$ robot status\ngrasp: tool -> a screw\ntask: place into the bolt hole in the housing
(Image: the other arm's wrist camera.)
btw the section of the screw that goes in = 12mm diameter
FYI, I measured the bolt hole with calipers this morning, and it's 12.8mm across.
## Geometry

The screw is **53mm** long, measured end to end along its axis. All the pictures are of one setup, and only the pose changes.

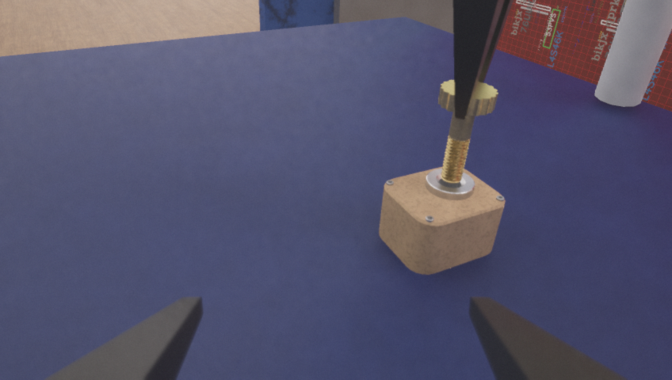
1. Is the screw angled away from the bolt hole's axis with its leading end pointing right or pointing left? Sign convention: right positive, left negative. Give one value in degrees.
0
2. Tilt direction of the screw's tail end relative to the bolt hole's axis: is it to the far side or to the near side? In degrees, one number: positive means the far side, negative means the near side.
0
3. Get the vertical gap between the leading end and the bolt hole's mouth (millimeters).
2.7

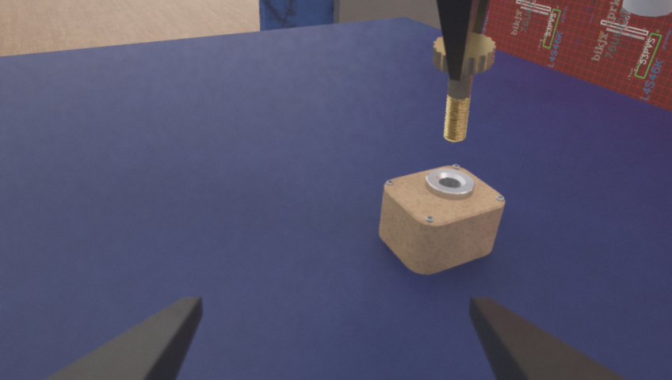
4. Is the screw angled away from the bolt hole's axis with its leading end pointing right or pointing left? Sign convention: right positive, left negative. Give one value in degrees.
+4
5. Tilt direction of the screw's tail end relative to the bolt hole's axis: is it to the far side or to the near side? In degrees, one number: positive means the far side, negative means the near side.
-11
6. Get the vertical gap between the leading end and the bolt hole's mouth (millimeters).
27.0

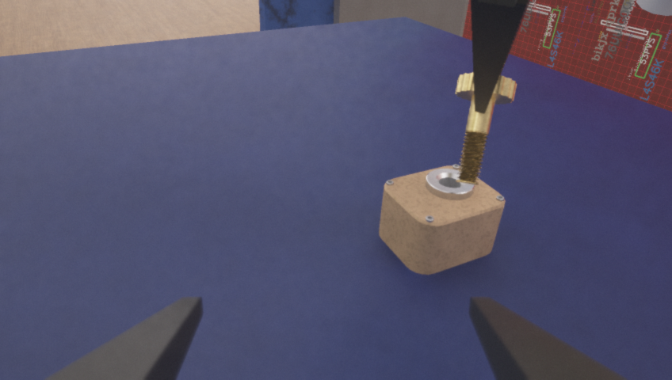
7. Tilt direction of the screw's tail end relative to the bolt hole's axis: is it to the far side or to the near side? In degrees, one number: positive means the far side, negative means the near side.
+32
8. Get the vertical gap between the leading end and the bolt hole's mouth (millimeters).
14.5

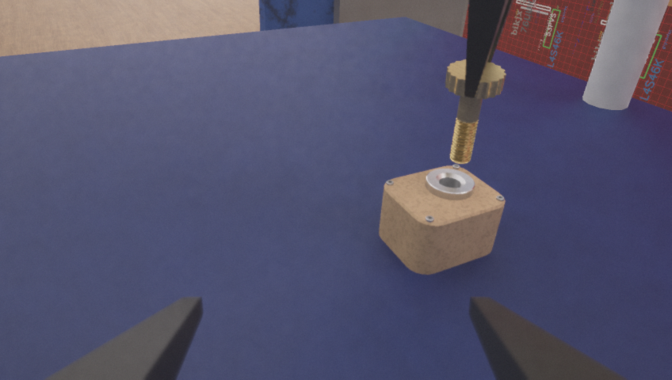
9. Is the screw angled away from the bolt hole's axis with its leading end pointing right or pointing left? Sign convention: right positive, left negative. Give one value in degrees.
+1
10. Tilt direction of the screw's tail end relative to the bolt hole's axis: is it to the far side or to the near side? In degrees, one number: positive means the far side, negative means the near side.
-6
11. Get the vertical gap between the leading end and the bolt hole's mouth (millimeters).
11.9

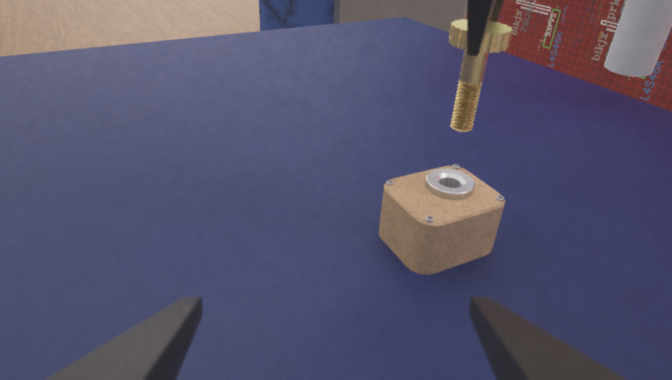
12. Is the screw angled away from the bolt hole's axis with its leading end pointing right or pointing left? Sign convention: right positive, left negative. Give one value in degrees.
0
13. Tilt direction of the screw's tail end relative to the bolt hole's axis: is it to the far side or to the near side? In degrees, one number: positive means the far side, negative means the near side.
0
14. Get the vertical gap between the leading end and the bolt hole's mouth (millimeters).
33.2
